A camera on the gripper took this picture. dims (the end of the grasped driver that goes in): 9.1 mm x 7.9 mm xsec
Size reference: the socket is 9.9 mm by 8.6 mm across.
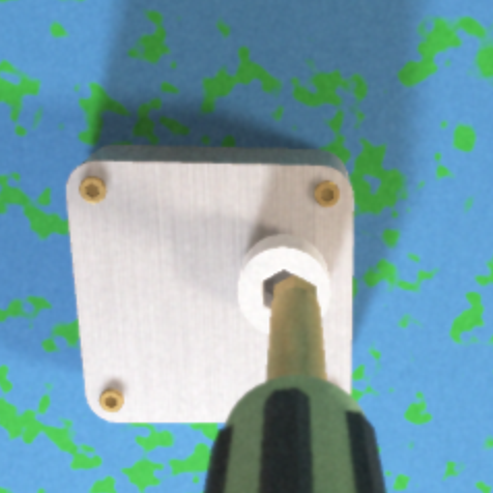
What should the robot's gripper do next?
Shift the grasped driver 2.2 mm to the left and 2.2 mm further from the camera. Then push it straight in.
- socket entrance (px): (284, 293)
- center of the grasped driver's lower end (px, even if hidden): (295, 296)
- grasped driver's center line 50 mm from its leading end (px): (296, 392)
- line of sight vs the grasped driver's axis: 16°
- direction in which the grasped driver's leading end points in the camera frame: [-0.10, -0.41, 0.91]
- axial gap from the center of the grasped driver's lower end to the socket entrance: 10.1 mm
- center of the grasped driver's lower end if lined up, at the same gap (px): (283, 307)
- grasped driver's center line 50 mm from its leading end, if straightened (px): (296, 392)
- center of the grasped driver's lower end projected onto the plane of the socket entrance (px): (295, 282)
